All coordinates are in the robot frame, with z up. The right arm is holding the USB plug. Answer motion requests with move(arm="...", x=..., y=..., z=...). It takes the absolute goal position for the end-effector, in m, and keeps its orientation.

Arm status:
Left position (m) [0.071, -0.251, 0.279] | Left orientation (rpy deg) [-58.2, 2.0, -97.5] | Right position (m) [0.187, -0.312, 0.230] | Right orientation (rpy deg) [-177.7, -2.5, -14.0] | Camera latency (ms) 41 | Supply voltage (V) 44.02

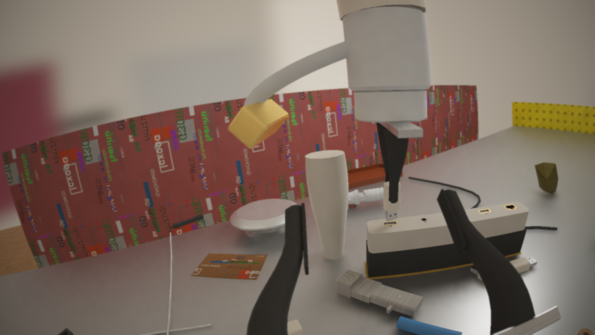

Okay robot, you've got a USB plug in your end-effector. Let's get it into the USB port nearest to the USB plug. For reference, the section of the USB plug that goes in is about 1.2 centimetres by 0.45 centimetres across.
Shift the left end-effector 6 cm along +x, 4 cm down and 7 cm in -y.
move(arm="left", x=0.131, y=-0.321, z=0.239)
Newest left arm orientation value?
[-58.2, 2.0, -97.5]
